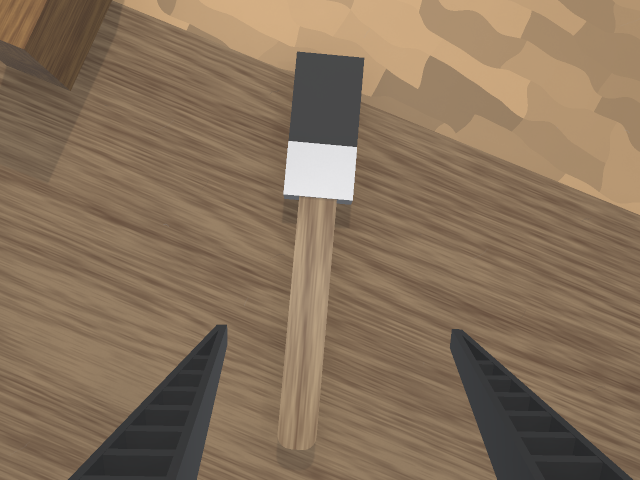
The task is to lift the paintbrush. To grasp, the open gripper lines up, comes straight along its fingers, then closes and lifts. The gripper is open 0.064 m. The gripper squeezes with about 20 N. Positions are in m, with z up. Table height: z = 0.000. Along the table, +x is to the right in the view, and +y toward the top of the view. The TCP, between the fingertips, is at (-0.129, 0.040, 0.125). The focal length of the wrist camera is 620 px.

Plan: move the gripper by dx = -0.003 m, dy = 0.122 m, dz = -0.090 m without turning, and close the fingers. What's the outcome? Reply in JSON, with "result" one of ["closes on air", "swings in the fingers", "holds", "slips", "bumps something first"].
{"result": "closes on air"}

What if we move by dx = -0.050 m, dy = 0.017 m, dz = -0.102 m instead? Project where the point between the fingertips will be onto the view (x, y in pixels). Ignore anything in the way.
(215, 284)

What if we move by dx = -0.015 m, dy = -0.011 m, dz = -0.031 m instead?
(288, 366)

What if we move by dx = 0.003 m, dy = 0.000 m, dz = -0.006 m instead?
(347, 335)

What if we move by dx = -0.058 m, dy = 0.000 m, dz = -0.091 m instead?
(193, 324)
